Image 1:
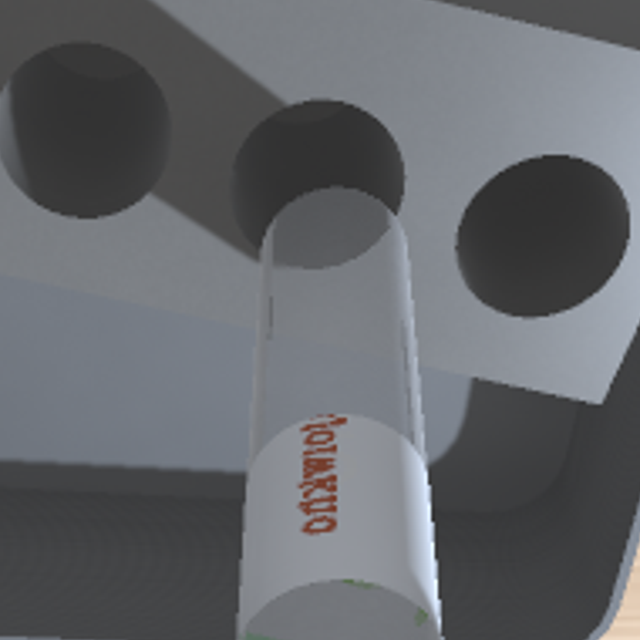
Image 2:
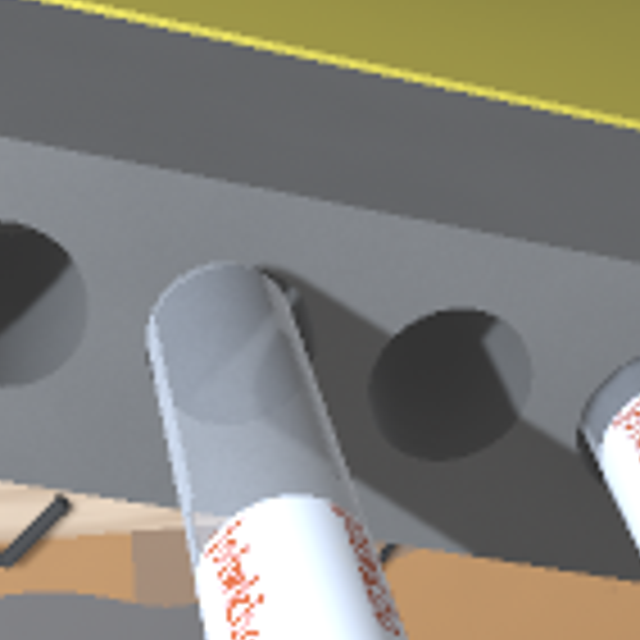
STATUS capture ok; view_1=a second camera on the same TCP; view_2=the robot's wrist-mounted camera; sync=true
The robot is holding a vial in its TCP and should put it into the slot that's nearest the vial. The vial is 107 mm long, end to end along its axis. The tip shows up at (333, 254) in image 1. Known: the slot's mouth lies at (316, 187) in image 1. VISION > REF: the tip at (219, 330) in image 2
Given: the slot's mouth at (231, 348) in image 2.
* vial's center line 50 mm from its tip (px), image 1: (336, 478)
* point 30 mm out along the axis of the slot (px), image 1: (330, 301)
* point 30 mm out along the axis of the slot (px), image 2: (253, 470)
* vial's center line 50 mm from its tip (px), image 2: (282, 559)
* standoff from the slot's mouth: 7 mm
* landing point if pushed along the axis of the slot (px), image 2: (215, 306)
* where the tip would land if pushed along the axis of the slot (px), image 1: (330, 230)
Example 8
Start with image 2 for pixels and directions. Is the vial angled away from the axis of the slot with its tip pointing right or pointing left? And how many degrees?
left, 3°
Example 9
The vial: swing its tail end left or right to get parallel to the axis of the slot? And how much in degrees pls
left, 3°
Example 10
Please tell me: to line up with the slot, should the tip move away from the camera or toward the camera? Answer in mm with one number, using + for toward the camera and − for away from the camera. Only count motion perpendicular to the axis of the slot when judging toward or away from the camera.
-6
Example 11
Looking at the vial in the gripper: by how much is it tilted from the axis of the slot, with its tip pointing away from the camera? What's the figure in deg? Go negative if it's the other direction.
-1
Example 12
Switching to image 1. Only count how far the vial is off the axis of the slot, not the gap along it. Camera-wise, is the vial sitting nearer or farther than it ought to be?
farther
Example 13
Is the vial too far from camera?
Yes
